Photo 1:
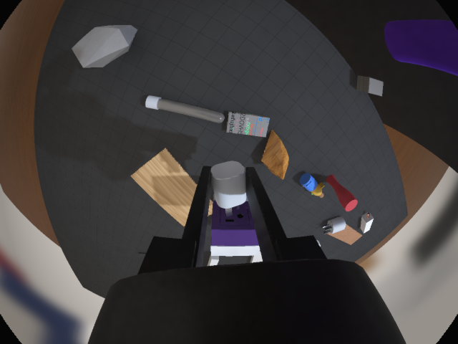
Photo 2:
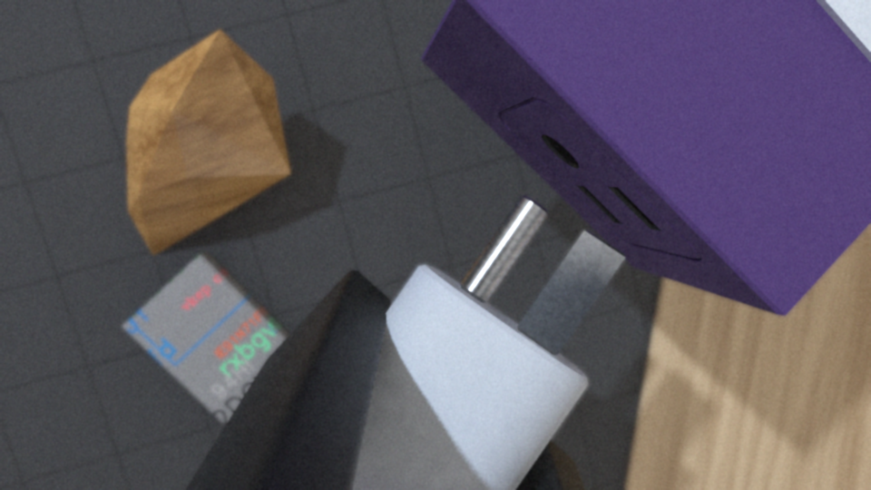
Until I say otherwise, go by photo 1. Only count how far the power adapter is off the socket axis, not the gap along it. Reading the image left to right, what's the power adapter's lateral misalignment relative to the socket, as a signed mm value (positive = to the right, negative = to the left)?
-3.2 mm
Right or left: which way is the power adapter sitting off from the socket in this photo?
left
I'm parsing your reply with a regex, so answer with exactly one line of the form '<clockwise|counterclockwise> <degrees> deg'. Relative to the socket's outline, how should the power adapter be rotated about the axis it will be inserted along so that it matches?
clockwise 19 deg
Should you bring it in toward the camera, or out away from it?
In toward the camera
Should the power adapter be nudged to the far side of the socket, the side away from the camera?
No
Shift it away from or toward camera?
Toward
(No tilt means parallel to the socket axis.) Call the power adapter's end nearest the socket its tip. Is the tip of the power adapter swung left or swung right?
It's swung right.
